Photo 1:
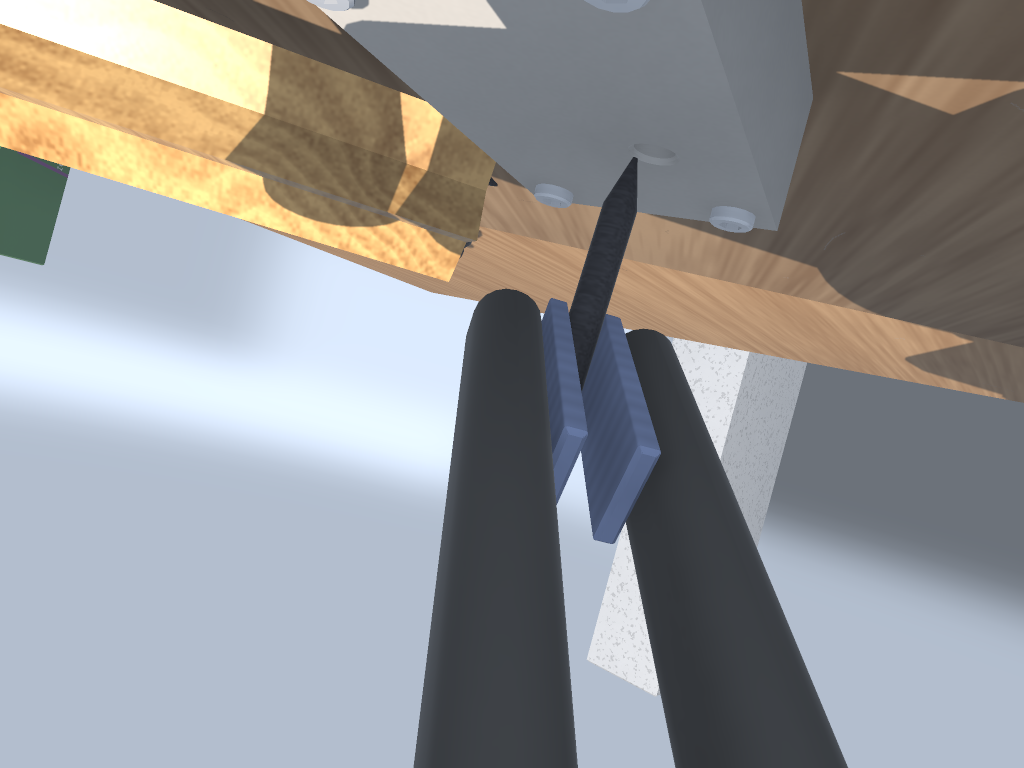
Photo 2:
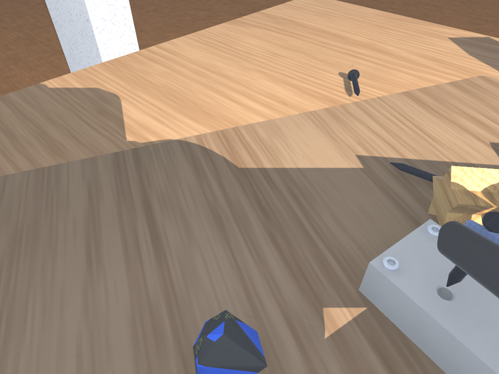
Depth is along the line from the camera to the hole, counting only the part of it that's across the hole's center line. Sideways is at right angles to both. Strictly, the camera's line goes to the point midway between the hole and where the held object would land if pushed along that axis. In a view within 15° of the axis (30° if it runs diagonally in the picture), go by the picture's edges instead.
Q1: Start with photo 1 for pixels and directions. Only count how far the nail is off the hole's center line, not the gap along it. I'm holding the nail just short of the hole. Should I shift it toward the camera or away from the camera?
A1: I should shift it toward the camera.
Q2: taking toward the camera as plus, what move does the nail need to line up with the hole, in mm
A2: +2.1 mm
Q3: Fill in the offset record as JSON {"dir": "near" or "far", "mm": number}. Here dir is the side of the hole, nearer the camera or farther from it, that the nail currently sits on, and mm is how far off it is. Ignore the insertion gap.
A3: {"dir": "far", "mm": 2.1}
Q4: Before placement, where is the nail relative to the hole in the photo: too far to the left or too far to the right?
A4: It's too far to the left.
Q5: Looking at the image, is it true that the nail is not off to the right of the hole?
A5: Yes
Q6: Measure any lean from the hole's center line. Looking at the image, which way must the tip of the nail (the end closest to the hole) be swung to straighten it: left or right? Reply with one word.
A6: left
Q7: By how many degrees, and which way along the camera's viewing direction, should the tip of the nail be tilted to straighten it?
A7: 3° toward the camera
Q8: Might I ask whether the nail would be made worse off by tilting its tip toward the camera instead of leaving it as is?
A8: No
